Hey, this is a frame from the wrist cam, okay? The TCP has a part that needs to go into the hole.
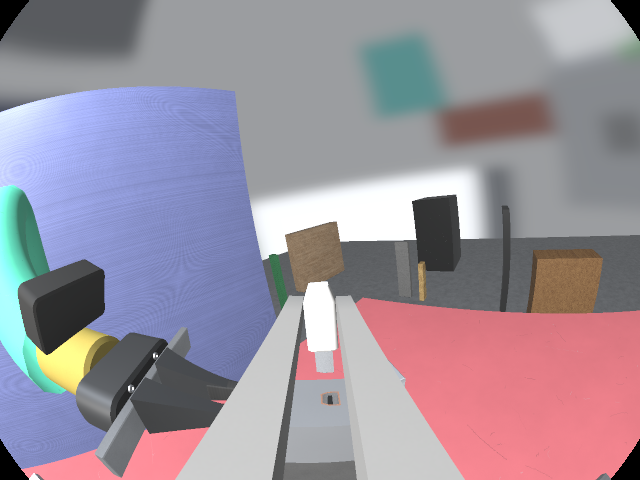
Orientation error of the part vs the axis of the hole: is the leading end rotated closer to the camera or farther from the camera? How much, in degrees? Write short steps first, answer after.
Leading end at (325, 367)
30 mm back along its center line: (319, 305)
If it were straight, that would be at (326, 307)
The difference has a component of 2.6 px farther from the camera
At about 1.09 px/mm, that's 2.6 / 1.09 = 2.4 mm
Its tail end leans asin(2.4 / 30) = 5° that way, so its leading end points closer to the camera
Answer: Closer, 5 deg
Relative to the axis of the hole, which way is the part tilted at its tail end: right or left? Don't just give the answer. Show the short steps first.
Leading end at (325, 367)
30 mm back along its center line: (319, 305)
If it were straight, that would be at (326, 307)
The difference has a component of 6.4 px left
At about 2.6 px/mm, that's 6.4 / 2.6 = 2.5 mm
Its tail end leans asin(2.5 / 30) = 5° that way, so its leading end points right
Answer: Left
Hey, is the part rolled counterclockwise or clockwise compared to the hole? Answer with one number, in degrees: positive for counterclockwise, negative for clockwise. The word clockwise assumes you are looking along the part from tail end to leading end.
-2
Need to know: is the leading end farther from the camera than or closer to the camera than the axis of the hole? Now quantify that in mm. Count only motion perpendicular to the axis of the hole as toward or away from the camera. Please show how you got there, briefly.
Leading end at (325, 367), hole at (330, 398)
Gap along the axis ≈ 25.3 mm
Pushed straight in, it lands at (324, 404)
Its miss has a component of 6.1 px closer to the camera
Scale that way ≈ 1.39 px/mm
Offset = 6.1 / 1.39 = 4.4 mm
Answer: Closer, 4.4 mm
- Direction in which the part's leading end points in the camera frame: [0.08, 0.99, 0.07]
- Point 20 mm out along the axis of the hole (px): (331, 370)
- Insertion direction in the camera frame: [0.00, 0.99, 0.15]
